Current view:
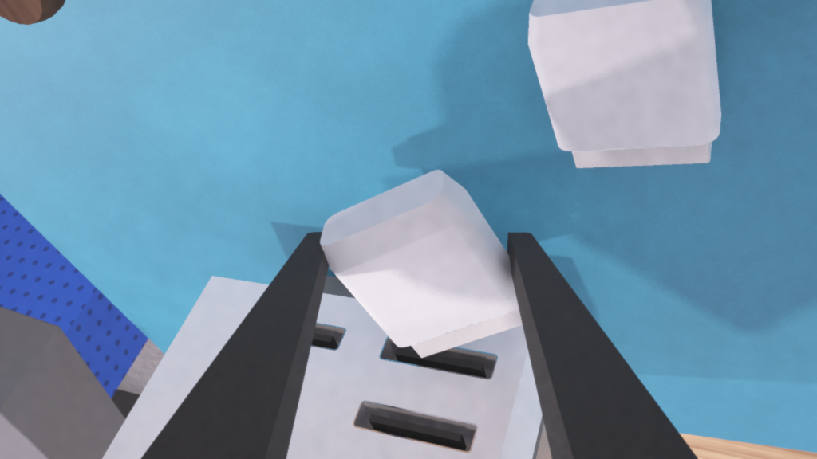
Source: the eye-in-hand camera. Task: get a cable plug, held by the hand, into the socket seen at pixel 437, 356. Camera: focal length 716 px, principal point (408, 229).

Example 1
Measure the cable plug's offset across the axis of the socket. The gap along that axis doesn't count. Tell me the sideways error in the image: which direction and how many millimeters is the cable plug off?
Right, 9.6 mm
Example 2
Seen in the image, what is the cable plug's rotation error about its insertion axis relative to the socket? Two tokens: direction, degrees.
anticlockwise 18
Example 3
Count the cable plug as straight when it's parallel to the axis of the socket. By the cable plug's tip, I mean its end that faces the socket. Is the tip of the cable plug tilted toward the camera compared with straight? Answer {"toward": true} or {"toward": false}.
{"toward": true}
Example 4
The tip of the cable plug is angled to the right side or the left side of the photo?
It is angled to the right side.
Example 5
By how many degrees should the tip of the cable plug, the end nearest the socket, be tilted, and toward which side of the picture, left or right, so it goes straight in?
16° to the left
